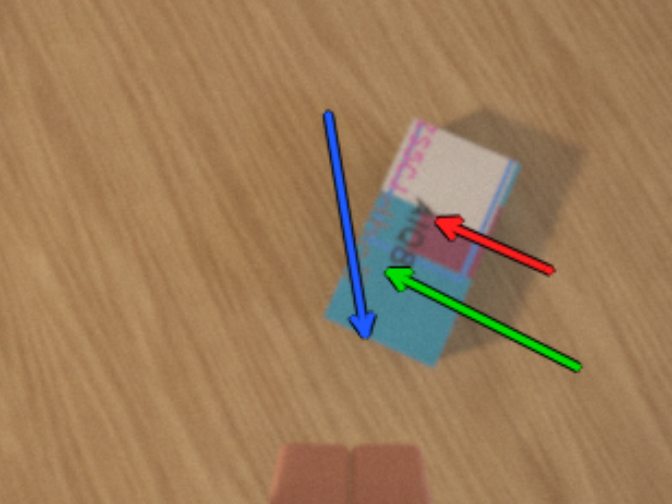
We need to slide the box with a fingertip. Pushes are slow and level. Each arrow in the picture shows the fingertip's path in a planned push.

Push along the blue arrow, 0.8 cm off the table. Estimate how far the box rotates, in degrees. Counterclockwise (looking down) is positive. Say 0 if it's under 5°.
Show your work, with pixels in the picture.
The push goes from [328, 114] to [365, 334].
In the picture, it goes mostly down.
The center of mass is at [419, 244].
The push's line passes left of the center of mass.
Pushing down, left of the center of mass, turns it counterclockwise.
Answer: 29
